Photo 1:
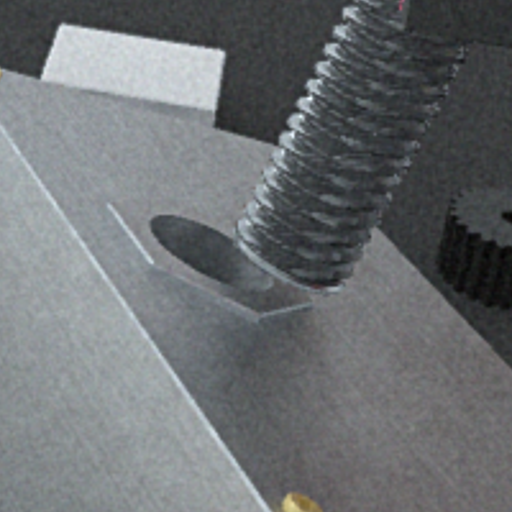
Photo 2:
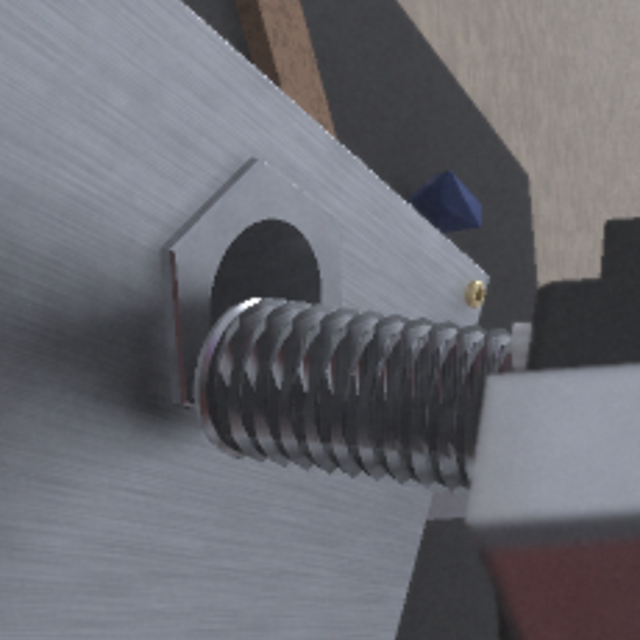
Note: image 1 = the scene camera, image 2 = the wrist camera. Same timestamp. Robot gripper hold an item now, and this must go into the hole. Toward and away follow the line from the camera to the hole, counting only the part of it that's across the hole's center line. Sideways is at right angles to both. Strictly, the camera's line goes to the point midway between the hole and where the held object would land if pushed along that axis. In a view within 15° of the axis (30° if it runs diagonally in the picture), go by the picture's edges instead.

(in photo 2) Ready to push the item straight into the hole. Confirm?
Not yet. Move the item 9.5 mm up in the image and 6.3 mm away from the camera. Then push it straight in.
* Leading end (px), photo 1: [286, 262]
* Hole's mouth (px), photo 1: [211, 252]
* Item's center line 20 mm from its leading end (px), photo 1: [342, 154]
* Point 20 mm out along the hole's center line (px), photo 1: [267, 144]
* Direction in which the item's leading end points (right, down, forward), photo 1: [-0.36, 0.88, 0.31]
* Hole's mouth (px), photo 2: [269, 303]
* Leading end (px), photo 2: [248, 377]
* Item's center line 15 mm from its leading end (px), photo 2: [361, 394]
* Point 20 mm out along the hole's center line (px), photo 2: [412, 325]
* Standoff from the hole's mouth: 3.4 mm
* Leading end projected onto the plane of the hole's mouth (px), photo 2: [223, 372]
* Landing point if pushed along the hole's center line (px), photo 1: [276, 280]
